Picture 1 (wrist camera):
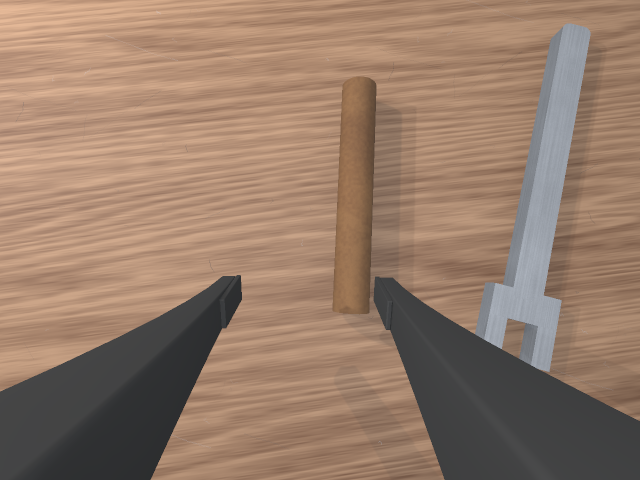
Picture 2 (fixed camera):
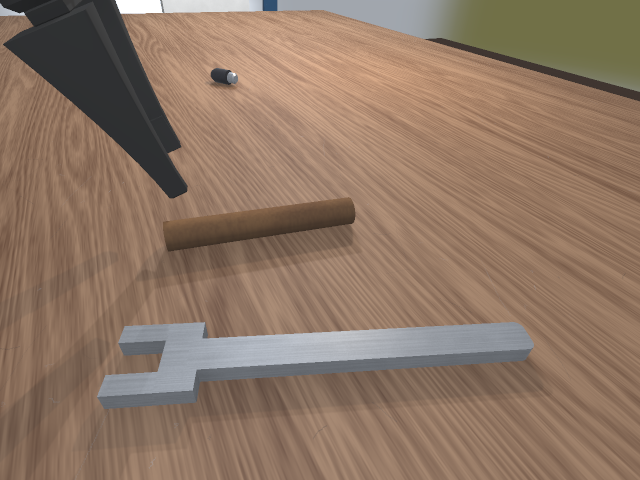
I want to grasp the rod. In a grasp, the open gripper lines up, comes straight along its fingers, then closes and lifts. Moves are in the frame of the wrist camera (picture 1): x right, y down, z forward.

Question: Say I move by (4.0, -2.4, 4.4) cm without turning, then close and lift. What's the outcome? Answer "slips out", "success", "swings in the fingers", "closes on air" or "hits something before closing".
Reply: success

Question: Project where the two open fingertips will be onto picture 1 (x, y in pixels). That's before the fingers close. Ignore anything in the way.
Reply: (324, 237) and (425, 238)

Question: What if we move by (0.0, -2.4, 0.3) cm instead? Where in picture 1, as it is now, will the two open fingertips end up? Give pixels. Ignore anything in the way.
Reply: (243, 237) and (372, 239)

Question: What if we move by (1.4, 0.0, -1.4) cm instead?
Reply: (266, 292) and (412, 293)

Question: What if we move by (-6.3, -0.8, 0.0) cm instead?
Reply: (110, 271) and (243, 272)

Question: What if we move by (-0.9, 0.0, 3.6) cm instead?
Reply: (242, 277) and (349, 278)

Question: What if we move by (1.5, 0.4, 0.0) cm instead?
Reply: (273, 296) and (405, 297)

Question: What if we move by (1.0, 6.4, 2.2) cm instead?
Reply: (270, 399) and (385, 399)

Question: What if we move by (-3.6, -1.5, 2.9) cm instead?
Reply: (191, 253) and (302, 254)
